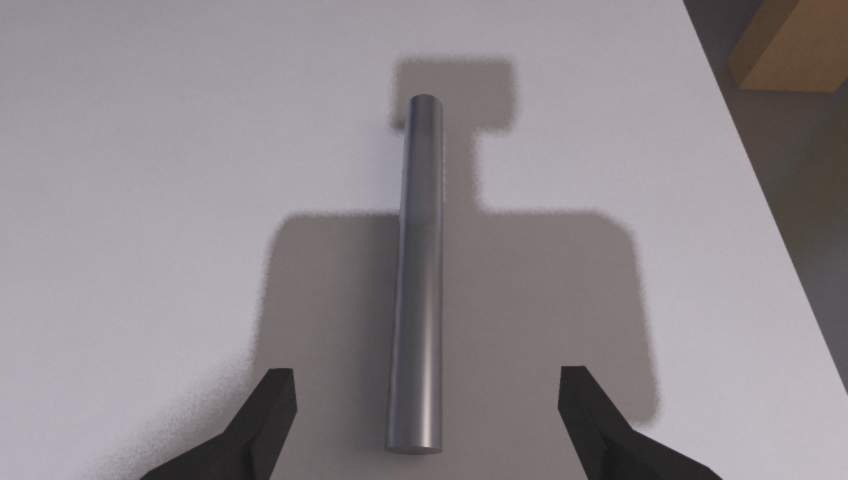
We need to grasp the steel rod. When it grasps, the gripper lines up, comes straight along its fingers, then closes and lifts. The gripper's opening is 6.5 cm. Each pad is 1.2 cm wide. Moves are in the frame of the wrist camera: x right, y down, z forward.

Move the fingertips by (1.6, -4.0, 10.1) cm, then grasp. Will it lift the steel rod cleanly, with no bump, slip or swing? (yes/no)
yes
